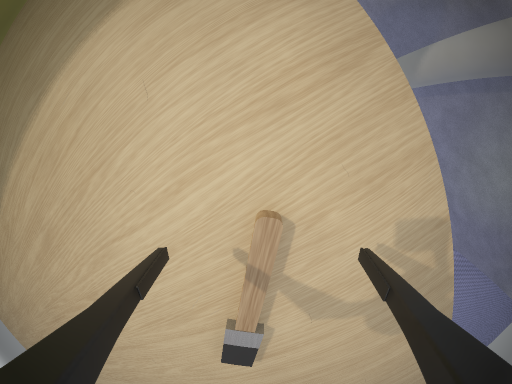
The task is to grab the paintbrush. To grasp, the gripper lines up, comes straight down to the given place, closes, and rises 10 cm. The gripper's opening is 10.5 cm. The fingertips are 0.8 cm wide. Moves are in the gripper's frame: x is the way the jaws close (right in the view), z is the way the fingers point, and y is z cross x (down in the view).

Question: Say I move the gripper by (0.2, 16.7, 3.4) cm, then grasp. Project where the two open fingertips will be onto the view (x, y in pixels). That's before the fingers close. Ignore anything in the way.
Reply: (216, 357) and (311, 358)

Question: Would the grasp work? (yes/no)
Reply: yes

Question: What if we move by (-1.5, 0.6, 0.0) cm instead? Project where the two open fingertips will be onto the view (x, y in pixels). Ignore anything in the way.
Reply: (148, 258) and (332, 264)

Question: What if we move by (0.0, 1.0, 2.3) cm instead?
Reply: (183, 247) and (343, 247)

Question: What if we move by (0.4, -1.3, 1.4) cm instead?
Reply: (179, 222) and (359, 222)

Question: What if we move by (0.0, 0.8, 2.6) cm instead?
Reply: (184, 242) and (342, 243)

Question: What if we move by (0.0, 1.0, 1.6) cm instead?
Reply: (180, 253) and (346, 253)

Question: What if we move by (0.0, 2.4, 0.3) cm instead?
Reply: (177, 283) and (348, 284)
